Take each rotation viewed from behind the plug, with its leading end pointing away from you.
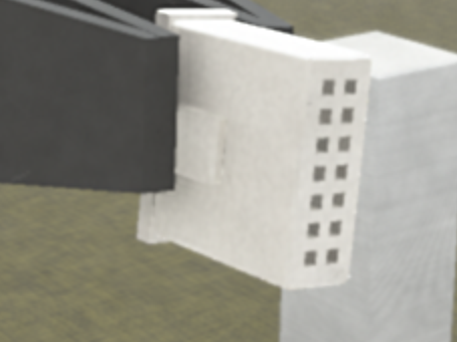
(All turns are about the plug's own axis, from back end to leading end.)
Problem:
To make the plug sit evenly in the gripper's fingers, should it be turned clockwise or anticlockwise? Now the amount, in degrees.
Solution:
3° clockwise
